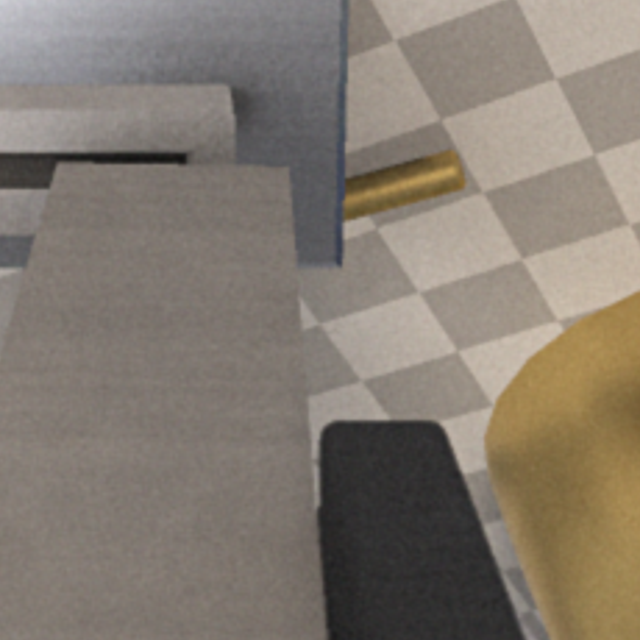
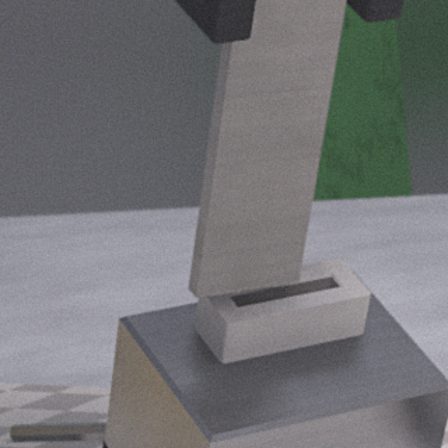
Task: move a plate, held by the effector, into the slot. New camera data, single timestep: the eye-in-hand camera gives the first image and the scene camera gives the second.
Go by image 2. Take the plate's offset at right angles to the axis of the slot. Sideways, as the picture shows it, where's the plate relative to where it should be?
Too far left
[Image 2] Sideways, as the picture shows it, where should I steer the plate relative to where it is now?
Further right
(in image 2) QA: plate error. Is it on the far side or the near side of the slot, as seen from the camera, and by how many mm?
Near side, 6.9 mm
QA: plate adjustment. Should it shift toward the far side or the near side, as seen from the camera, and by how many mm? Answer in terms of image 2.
Far side, 6.9 mm
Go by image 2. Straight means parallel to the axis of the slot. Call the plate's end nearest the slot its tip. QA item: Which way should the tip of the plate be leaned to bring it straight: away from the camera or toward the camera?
The tip should be leaned 5° away from the camera.
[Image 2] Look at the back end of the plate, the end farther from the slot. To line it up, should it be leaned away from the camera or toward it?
Toward it
